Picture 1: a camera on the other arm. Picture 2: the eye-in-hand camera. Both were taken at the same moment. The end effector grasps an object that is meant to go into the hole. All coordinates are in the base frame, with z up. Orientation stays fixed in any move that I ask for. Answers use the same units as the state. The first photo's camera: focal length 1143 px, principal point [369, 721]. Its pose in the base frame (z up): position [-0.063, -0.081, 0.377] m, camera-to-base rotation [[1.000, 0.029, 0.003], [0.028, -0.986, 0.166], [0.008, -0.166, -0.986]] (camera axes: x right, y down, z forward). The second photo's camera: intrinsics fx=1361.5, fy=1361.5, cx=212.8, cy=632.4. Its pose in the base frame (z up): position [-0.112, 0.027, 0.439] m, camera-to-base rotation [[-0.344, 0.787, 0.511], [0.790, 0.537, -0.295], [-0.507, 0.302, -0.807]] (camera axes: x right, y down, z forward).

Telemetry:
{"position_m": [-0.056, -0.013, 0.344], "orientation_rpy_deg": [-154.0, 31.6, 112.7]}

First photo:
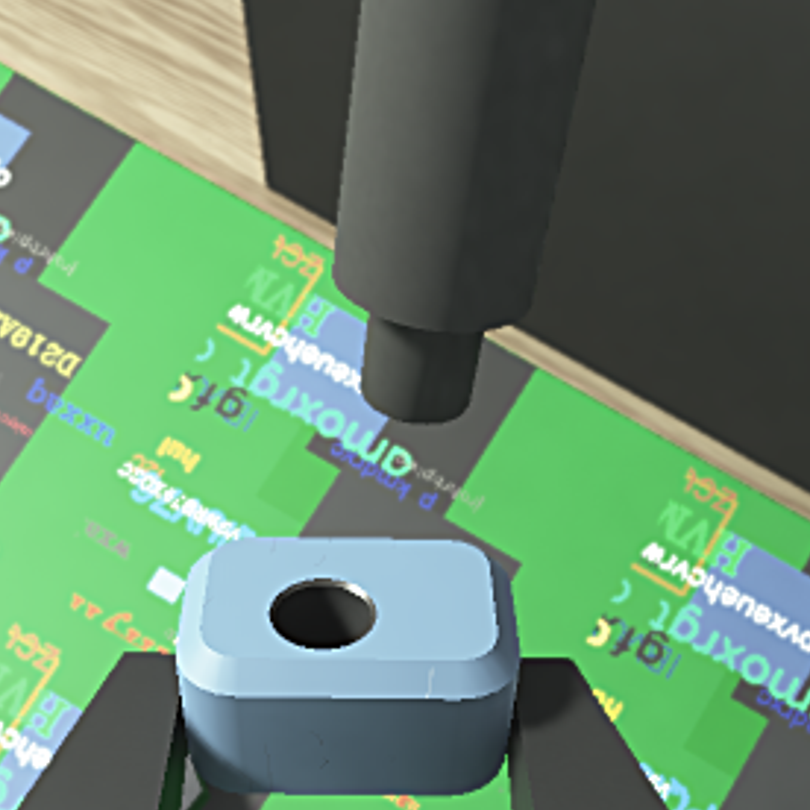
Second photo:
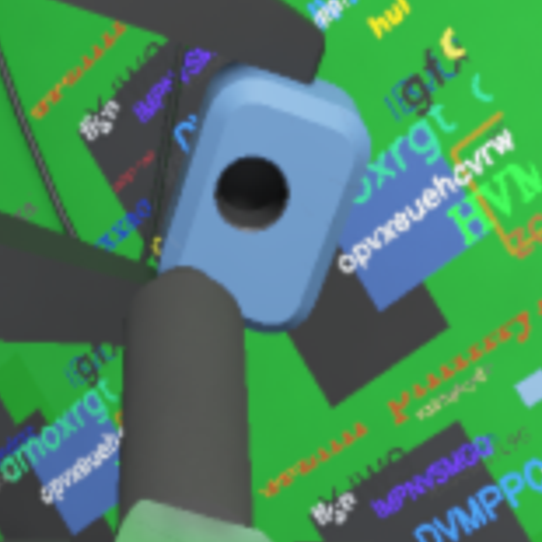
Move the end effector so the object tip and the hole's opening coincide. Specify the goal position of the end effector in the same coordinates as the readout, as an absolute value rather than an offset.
[-0.063, -0.022, 0.318]
